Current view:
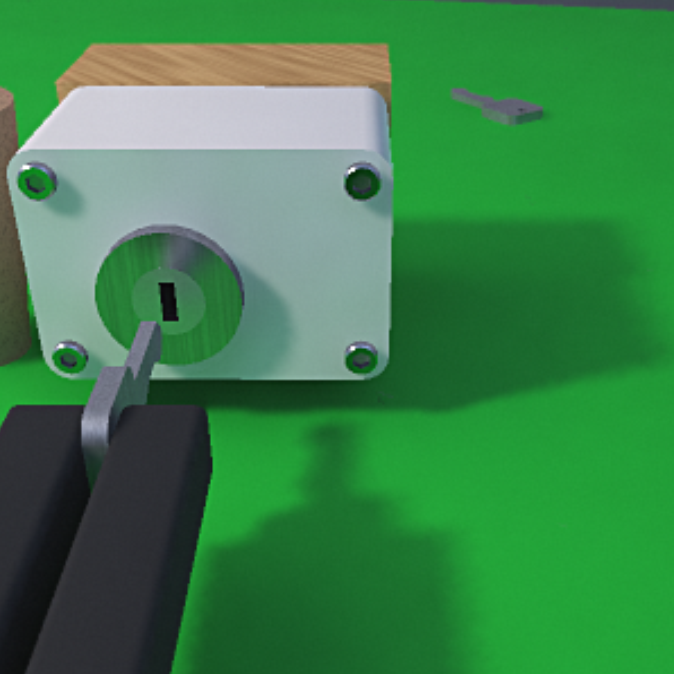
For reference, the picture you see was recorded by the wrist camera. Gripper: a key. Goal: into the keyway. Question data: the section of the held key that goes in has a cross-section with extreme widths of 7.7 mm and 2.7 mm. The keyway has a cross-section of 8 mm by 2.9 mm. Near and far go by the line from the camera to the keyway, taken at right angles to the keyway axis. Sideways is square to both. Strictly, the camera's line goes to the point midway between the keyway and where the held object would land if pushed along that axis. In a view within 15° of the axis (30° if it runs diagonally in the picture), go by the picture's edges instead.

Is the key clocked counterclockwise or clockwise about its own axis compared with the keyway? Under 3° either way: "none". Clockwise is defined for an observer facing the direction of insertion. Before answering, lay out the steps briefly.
Across its tip, its midline runs from (146, 332) to (161, 332)
Matched to the keyway, that would run from (146, 332) to (161, 332)
So it's rolled about 0°
Answer: none

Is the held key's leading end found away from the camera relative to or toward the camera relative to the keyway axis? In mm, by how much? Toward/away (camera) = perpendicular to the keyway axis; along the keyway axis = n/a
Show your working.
Tip at (154, 332), keyway at (168, 301)
Gap along the axis ≈ 8.9 mm
Pushed straight in, it lands at (162, 310)
Its miss has a component of 10.0 px away from the camera
Scale that way ≈ 4.68 px/mm
Offset = 10.0 / 4.68 = 2.1 mm
Answer: Away, 2.1 mm

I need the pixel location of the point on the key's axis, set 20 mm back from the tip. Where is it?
(133, 391)

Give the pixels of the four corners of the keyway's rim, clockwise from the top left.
(158, 282), (174, 282), (178, 320), (163, 320)

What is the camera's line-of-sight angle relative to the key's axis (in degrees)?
30°
